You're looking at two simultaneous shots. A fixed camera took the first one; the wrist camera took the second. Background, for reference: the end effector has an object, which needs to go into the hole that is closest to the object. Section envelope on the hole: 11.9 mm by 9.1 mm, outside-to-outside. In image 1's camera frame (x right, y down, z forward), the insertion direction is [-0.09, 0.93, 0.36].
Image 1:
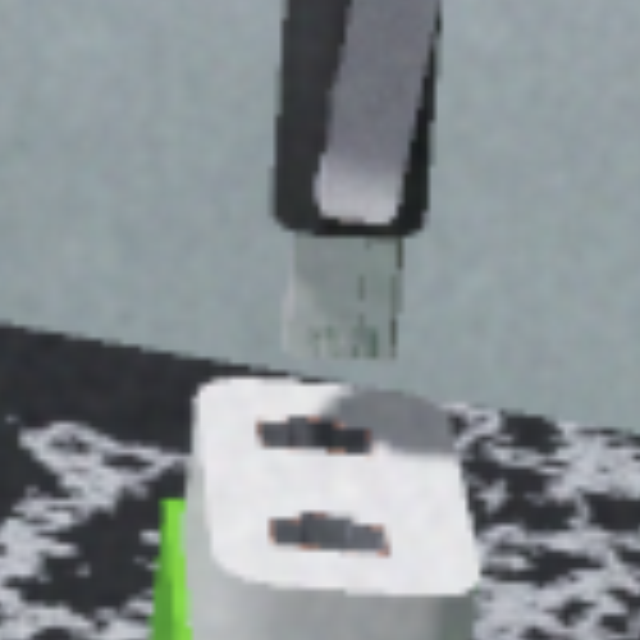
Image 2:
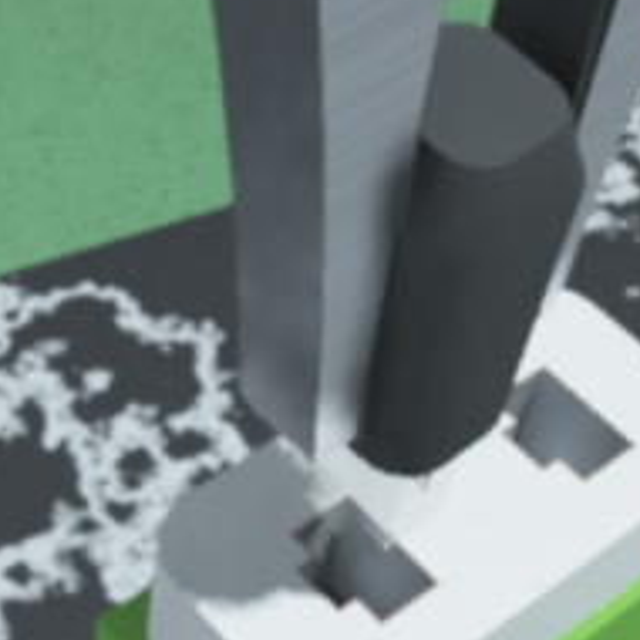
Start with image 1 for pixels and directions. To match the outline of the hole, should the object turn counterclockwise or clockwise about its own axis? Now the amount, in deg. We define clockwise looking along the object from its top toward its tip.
0°

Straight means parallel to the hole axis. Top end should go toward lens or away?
toward

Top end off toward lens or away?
away
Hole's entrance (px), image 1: (314, 438)
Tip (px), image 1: (338, 351)
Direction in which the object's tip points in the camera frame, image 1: [-0.05, 0.95, 0.30]
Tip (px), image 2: (368, 485)
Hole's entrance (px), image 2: (364, 558)
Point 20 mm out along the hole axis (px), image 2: (401, 427)
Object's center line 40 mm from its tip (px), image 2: (447, 180)
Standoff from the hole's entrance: 10.2 mm
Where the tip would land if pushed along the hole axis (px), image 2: (351, 548)
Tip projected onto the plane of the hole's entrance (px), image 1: (328, 438)
